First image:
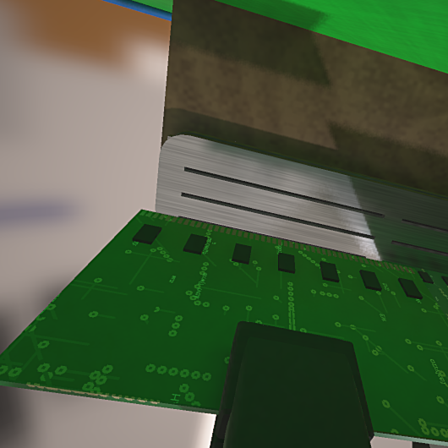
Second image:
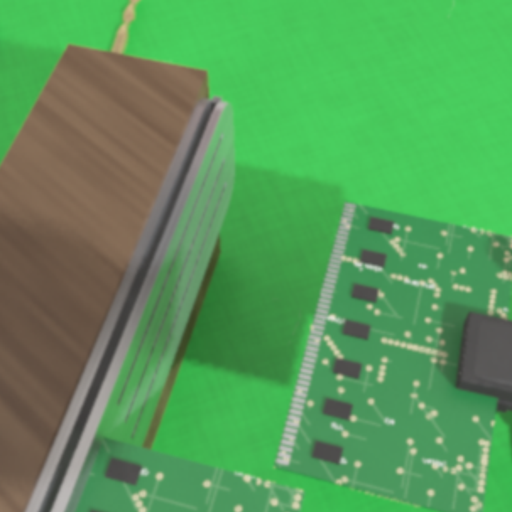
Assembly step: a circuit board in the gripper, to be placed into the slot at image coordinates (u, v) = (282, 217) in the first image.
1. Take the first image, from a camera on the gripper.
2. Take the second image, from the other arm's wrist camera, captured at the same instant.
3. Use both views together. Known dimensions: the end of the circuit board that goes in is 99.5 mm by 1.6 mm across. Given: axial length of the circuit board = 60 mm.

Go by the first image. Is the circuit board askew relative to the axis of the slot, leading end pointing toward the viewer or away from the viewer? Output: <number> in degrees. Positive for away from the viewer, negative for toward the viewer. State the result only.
0

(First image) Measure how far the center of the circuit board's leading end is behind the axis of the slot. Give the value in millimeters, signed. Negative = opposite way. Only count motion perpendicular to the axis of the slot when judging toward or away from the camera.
-12

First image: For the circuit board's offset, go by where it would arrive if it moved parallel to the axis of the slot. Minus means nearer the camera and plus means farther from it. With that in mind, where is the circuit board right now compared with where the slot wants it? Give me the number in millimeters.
-12 mm

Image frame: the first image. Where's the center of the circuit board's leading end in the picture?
[285, 242]

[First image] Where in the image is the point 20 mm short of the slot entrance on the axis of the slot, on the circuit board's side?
[282, 237]

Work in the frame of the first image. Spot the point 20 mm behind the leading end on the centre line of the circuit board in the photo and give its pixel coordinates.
[286, 278]

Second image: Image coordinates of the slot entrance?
[179, 277]

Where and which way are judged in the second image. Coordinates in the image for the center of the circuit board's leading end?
[312, 322]

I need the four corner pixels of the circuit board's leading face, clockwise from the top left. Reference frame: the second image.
[343, 206], [343, 209], [275, 459], [275, 457]

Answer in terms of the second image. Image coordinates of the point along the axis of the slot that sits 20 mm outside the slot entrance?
[241, 292]

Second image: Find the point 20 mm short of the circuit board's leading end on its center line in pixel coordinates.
[374, 336]

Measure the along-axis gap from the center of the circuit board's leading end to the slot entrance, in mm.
43

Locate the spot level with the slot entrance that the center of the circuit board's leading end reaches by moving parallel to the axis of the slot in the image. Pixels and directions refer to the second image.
[184, 291]

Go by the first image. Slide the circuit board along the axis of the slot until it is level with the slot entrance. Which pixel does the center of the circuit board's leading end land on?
[284, 194]
